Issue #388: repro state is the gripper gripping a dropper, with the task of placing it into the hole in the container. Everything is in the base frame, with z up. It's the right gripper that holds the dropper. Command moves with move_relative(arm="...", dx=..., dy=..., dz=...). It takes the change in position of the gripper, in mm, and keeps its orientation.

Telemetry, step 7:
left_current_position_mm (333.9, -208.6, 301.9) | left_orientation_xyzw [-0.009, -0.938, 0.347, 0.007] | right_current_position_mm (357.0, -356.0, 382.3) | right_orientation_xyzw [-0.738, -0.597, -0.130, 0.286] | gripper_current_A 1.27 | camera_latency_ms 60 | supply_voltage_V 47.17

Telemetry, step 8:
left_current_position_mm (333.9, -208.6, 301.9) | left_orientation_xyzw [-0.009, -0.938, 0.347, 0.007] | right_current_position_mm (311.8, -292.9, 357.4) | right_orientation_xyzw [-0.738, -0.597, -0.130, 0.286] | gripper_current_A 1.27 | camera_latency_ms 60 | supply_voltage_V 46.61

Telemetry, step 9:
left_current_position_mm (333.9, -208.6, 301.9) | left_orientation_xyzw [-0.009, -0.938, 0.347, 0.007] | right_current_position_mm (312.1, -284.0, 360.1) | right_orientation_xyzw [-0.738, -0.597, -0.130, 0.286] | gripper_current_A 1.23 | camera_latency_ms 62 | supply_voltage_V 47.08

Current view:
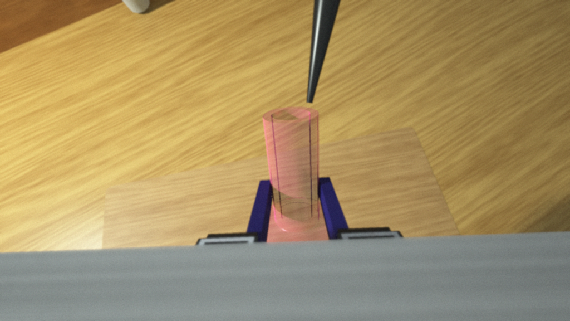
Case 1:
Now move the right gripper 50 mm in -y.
move_relative(arm="right", dx=0.0, dy=-50.0, dz=0.0)
